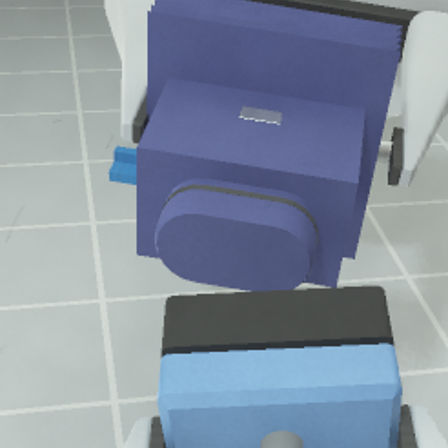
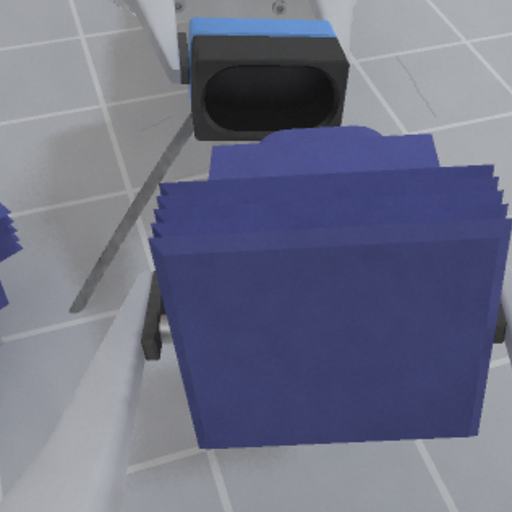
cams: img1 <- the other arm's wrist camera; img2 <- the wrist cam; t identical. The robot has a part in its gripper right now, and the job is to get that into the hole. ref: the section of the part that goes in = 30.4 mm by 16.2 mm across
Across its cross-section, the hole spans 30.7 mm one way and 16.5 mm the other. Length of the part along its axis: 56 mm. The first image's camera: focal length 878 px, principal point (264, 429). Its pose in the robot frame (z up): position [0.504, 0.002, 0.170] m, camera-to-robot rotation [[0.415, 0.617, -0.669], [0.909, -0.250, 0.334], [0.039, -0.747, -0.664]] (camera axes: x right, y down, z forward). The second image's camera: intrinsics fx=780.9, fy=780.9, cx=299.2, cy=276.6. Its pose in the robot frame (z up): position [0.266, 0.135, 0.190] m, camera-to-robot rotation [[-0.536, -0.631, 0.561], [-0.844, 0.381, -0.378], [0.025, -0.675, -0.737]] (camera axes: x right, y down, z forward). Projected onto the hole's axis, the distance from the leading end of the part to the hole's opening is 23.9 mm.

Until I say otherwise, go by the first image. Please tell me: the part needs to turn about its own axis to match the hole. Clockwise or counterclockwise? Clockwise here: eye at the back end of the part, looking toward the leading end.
Clockwise
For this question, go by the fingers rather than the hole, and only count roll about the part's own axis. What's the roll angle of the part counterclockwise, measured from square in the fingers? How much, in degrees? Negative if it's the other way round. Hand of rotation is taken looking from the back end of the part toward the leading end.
0
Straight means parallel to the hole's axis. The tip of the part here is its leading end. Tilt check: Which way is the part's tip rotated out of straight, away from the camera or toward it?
The tip is rotated 2° toward the camera.
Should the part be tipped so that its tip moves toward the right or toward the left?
Its tip should move toward the right.
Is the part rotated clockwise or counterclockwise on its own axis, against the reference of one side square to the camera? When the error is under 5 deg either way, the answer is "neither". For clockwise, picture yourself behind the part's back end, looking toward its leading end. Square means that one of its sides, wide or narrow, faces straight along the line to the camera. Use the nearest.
Clockwise
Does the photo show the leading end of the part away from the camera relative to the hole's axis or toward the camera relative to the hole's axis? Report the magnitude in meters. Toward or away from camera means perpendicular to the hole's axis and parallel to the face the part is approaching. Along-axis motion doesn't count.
Away, 0.0006 m
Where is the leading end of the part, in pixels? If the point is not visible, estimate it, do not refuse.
(232, 255)
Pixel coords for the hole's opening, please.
(276, 337)
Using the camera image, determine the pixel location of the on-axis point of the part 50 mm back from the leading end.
(266, 127)
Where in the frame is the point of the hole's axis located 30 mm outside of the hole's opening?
(271, 232)
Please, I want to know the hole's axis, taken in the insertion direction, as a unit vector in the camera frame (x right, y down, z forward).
[0.02, 0.74, -0.67]
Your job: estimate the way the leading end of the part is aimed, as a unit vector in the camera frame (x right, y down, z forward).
[-0.13, 0.72, -0.68]
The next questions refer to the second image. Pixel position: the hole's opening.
(271, 102)
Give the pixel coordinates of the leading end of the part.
(321, 159)
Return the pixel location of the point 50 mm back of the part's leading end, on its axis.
(333, 331)
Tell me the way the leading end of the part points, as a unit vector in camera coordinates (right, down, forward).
[-0.02, -0.68, 0.74]
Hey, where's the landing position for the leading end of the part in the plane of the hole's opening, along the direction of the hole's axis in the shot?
(302, 103)
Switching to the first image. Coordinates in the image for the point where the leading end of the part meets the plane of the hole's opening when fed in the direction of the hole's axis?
(232, 341)
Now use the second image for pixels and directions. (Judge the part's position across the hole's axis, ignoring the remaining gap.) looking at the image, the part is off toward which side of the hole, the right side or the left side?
the right side
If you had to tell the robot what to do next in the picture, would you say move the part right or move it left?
I'd say move it left.
